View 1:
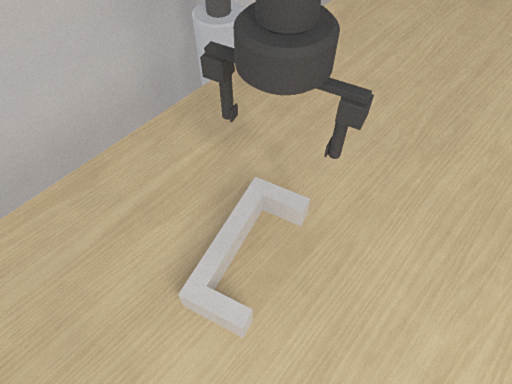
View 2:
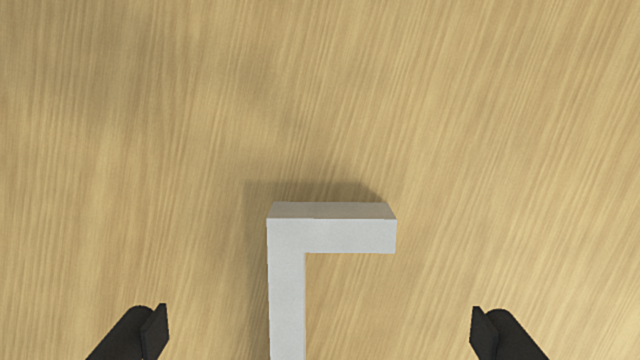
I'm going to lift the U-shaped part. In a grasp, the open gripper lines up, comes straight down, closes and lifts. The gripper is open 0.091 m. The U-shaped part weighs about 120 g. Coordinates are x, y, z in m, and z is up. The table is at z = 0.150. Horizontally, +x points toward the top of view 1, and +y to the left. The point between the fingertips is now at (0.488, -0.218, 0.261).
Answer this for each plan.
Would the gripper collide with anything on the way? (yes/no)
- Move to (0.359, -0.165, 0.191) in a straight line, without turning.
no
